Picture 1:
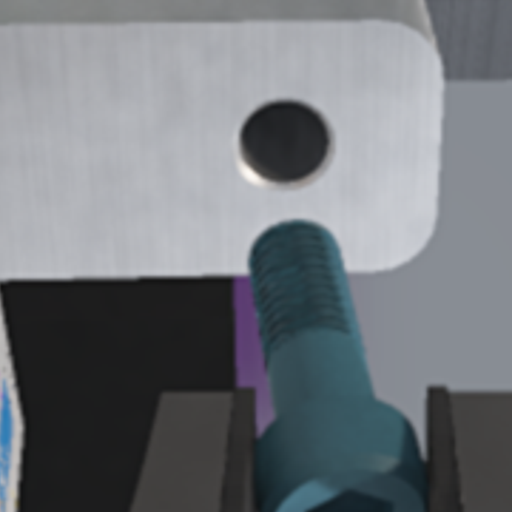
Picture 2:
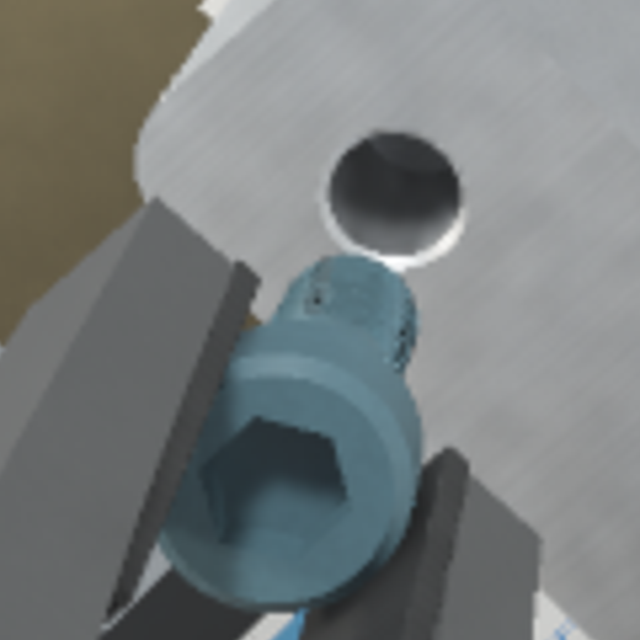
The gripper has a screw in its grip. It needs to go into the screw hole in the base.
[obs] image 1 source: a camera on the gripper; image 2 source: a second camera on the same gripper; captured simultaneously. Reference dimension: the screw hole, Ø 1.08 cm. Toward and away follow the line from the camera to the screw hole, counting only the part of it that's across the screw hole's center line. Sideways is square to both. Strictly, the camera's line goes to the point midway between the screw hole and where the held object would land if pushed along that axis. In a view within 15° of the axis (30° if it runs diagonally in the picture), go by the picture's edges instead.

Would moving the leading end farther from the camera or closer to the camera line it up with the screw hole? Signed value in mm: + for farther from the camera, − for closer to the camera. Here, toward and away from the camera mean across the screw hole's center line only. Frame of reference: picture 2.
0.0
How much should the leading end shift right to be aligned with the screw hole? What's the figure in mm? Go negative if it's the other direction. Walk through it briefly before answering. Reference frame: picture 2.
Leading end at (350, 317), screw hole at (393, 198)
Gap along the axis ≈ 25.0 mm
Pushed straight in, it lands at (393, 197)
Its miss has a component of 0.8 px left
Scale that way ≈ 12.41 px/mm
Offset = 0.8 / 12.41 = 0.1 mm
Answer: 0.1
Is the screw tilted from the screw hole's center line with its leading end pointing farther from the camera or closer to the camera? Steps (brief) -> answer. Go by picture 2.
If it were straight, the screw would be seen about 24° from end-on
It's seen about 16° from end-on
Its tail end leans 24 - 16 = 8° closer to the camera, so its leading end points farther from the camera
Answer: Farther
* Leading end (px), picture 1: (293, 254)
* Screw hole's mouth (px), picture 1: (284, 145)
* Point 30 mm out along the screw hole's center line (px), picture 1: (295, 279)
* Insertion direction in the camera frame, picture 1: [-0.07, -0.56, 0.83]
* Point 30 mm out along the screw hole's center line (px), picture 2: (341, 346)
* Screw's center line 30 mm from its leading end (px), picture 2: (295, 444)
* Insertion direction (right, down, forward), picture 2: [-0.04, -0.27, 0.96]
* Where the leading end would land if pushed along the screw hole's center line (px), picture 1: (284, 145)
